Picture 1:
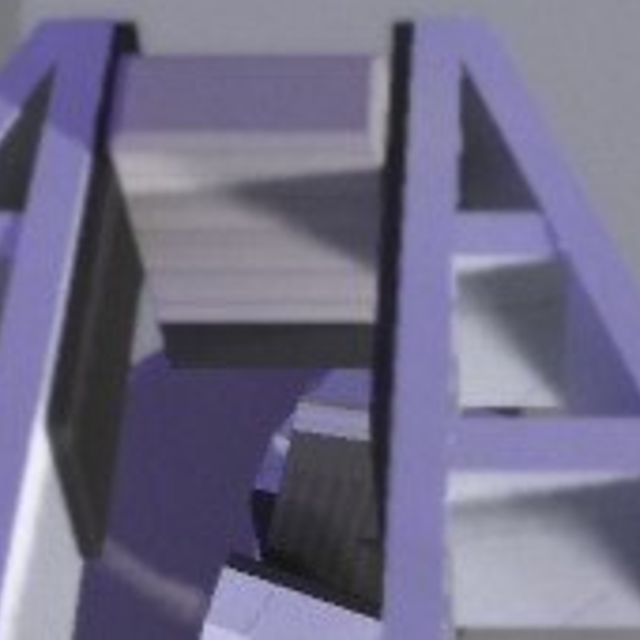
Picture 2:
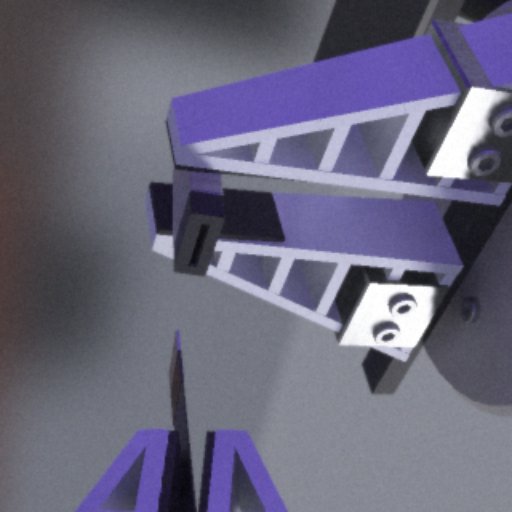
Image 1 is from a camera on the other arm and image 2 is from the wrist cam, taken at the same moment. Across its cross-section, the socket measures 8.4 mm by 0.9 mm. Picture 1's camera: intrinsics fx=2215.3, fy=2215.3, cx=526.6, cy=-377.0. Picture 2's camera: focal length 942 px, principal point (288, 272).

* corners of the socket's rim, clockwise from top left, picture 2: (201, 225), (207, 226), (195, 265), (189, 264)
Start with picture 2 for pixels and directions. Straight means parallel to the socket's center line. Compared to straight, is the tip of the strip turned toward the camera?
No
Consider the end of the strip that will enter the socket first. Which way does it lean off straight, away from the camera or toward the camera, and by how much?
Away from the camera, 9°
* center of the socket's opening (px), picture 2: (198, 245)
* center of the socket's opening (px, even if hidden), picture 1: (288, 323)
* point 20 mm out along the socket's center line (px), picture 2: (202, 348)
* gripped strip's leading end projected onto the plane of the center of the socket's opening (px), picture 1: (344, 267)
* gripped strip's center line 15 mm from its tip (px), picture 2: (181, 431)
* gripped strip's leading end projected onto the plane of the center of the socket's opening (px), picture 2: (173, 256)
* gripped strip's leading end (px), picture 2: (173, 352)
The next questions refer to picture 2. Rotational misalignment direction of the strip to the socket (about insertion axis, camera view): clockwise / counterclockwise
counterclockwise
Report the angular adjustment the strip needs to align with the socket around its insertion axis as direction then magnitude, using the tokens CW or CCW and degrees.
CW 5
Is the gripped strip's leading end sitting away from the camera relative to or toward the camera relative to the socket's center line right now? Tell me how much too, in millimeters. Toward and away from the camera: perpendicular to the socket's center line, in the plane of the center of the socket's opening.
2.0 mm away
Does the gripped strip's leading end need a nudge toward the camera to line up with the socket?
yes
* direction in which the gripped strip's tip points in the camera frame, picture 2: [-0.16, -0.59, 0.79]
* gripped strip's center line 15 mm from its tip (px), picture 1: (336, 504)
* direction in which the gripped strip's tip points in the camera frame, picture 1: [0.17, -0.68, -0.71]
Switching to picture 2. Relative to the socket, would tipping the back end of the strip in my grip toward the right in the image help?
No
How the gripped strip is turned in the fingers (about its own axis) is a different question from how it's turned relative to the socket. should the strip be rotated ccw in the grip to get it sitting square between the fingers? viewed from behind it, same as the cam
yes
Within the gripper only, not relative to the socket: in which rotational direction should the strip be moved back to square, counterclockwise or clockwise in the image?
Counterclockwise
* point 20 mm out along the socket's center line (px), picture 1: (314, 468)
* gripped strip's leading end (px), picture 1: (363, 408)
